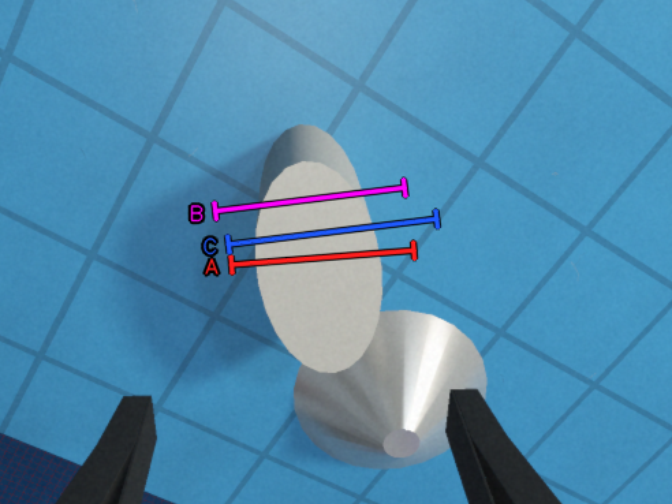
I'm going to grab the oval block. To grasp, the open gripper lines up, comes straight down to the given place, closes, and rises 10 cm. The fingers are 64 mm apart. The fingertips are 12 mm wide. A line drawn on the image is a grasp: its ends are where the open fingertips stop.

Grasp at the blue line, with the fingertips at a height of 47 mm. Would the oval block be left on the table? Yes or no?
Yes
